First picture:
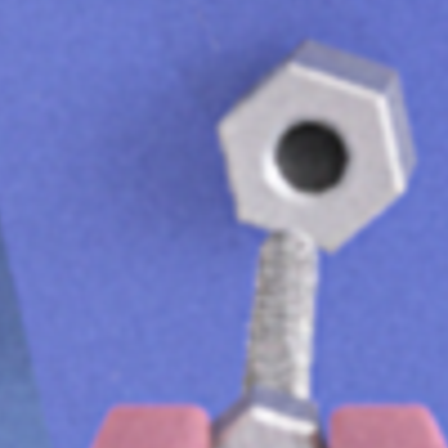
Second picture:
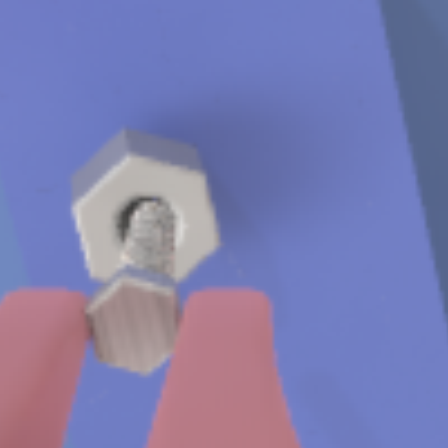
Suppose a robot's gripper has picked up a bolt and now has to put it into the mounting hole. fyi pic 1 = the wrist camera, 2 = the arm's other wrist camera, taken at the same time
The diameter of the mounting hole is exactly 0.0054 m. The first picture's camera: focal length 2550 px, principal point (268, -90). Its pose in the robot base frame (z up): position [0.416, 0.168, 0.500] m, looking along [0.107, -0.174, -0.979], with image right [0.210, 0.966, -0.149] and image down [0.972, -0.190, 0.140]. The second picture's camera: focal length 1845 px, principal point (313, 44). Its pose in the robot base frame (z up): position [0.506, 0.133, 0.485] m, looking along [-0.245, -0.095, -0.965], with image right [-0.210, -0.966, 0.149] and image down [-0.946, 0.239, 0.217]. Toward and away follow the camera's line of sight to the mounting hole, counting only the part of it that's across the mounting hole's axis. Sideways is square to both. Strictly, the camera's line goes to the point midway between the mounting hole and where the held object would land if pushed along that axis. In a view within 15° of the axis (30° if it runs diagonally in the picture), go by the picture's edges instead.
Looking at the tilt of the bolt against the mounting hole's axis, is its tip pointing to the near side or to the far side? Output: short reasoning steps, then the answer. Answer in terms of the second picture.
Tip at (154, 222)
30 mm back along its center line: (136, 318)
If it were straight, that would be at (183, 357)
The difference has a component of 46.1 px to the near side
At about 13.65 px/mm, that's 46.1 / 13.65 = 3.4 mm
Its tail end leans asin(3.4 / 30) = 7° that way, so its tip points to the far side
Final answer: Far side
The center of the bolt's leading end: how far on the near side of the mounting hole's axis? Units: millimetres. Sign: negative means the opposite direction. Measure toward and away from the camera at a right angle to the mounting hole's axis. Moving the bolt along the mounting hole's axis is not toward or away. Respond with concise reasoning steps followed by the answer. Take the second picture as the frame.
The second picture: tip at (154, 222), mounting hole at (147, 227)
The first picture: tip at (288, 255), mounting hole at (309, 160)
Let g be the gap along the axis, d the offset away from the second picture's camera, and s the offset to the right in the second picture
s ≈ 0.7 mm
In the second picture it looks -0.3 mm out along the axis: 0.32 g + 0.95 d - 0.01 s = -0.3
In the first picture it looks 6.2 mm out along the axis: 0.27 g - 0.75 d + 0.6 s = 6.2
Solving: g = 10.6 mm, d = -3.9 mm
Final answer: 3.9
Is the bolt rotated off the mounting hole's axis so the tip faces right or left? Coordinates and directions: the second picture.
Right
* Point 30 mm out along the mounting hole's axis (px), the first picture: (242, 278)
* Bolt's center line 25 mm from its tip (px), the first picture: (272, 414)
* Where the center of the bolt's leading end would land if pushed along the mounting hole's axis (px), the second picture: (147, 185)
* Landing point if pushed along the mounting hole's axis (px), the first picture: (309, 214)
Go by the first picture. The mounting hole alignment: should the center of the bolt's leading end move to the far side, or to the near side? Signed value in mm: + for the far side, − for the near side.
-3.5
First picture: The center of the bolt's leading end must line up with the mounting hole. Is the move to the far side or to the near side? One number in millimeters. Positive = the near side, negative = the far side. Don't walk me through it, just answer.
3.5
